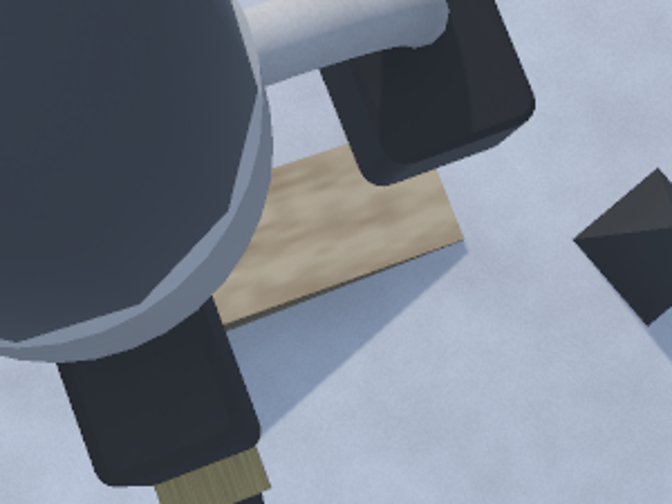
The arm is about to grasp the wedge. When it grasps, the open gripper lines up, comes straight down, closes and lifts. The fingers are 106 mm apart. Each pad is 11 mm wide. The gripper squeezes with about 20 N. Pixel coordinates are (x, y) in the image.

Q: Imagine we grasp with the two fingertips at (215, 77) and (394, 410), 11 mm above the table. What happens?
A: It's held firmly, and lifts cleanly.
